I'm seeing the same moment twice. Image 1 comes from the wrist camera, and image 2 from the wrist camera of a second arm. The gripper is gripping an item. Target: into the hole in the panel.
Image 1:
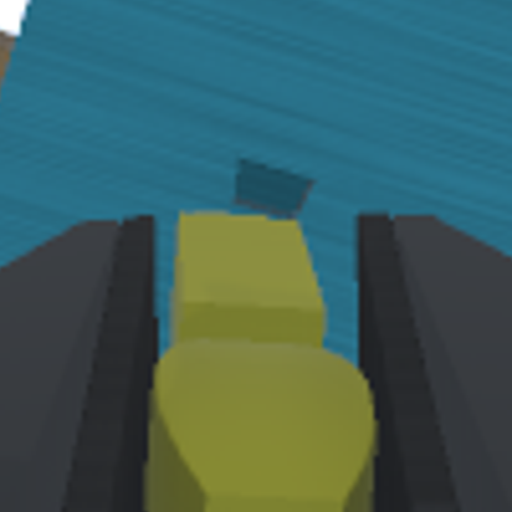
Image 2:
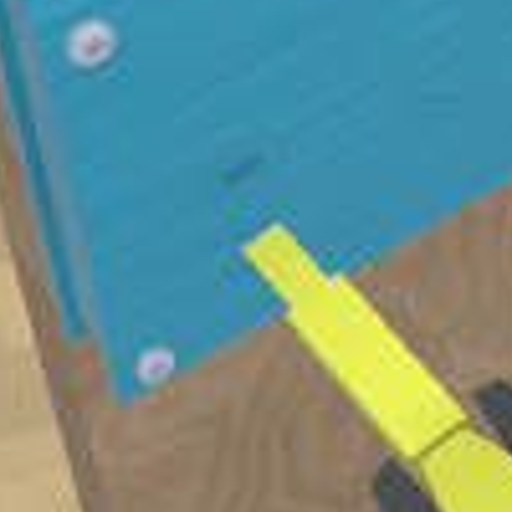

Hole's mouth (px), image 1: (270, 190)
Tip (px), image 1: (228, 234)
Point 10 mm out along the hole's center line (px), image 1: (274, 222)
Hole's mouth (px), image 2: (241, 172)
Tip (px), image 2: (263, 241)
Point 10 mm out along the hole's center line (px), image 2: (287, 227)
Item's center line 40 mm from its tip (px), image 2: (462, 470)
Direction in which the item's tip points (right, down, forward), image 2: [-0.59, -0.66, 0.46]
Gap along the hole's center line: 0.9 cm
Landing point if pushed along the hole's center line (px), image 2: (223, 192)
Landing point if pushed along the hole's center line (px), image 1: (227, 205)
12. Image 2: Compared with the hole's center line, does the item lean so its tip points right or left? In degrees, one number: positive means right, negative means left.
-1
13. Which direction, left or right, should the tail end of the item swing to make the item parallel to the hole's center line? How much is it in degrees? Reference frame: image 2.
Left, 1 degree
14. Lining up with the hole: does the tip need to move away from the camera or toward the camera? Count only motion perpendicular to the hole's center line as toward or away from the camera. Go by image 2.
Toward
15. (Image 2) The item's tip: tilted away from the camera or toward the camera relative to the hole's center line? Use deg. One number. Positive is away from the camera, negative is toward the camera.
2
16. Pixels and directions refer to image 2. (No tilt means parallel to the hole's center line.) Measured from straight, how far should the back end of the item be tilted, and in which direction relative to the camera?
2°, away from the camera
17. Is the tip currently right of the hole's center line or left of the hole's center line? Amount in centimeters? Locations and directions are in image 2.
Left, 0.3 cm
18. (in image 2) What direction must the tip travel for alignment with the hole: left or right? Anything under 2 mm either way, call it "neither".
Right
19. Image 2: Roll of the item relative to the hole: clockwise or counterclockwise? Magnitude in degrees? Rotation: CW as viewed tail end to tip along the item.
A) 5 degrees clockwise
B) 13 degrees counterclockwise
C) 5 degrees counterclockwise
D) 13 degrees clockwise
B
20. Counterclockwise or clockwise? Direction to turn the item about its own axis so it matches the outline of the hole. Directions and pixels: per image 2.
Clockwise
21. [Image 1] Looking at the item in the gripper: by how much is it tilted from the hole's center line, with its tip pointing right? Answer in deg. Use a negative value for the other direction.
-1
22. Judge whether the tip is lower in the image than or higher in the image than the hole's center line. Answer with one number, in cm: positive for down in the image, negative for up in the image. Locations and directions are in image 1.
0.1
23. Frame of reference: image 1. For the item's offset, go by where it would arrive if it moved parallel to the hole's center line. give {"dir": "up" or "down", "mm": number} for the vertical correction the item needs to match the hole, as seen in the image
{"dir": "up", "mm": 1}
